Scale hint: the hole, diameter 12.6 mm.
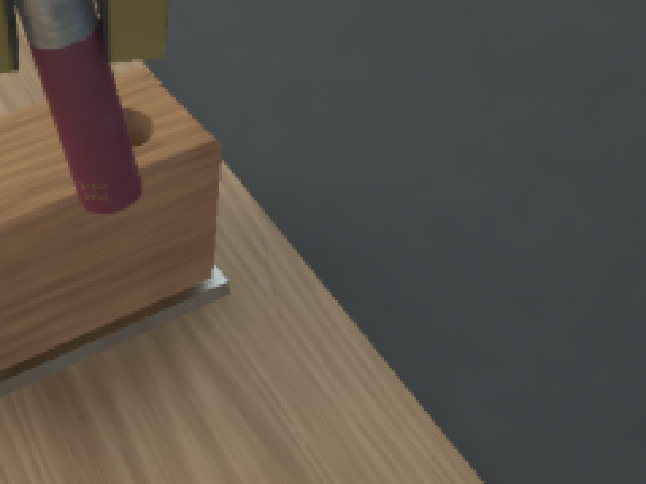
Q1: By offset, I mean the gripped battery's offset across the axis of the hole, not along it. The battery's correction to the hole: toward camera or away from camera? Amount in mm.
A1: Away from camera, 30.6 mm.

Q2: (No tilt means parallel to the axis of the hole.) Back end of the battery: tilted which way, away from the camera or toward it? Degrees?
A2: Away from the camera, 4.4°

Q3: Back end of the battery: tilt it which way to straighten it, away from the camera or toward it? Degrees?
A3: Toward the camera, 4.4°

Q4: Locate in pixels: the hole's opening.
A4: (123, 128)

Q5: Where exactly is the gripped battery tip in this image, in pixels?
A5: (111, 193)

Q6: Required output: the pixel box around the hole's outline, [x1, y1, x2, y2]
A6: [91, 108, 154, 148]

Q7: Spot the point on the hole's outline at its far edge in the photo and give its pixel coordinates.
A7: (122, 108)

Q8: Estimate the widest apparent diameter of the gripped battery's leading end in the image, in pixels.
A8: 62 px

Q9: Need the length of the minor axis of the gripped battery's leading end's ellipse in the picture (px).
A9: 39 px

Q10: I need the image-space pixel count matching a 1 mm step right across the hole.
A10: 5.0

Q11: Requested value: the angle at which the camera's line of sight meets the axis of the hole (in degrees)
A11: 50.1°

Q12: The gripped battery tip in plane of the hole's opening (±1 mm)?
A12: no

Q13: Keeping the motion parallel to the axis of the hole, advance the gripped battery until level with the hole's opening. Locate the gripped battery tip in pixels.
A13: (113, 242)

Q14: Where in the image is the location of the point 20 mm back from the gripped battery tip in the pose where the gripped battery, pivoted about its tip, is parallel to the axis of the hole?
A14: (107, 96)
